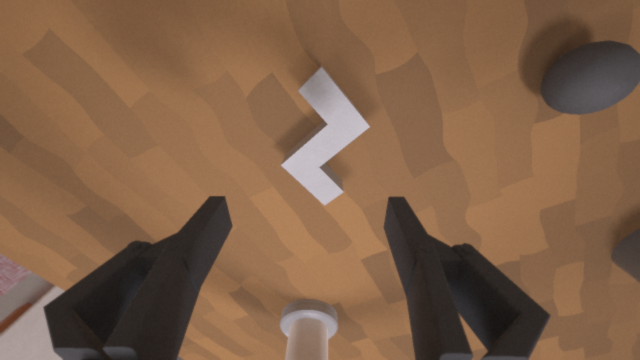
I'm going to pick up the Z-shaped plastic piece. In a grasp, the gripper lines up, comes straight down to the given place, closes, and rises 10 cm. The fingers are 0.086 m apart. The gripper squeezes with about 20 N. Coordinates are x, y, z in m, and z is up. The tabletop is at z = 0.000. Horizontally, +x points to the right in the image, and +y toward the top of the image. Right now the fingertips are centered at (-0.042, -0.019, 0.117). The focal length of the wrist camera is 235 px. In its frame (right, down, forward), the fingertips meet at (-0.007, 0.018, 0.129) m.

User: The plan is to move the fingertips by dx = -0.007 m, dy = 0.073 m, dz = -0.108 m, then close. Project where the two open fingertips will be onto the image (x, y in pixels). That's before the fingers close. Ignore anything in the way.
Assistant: (250, 55) and (359, 54)

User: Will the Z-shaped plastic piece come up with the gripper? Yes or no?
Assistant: No
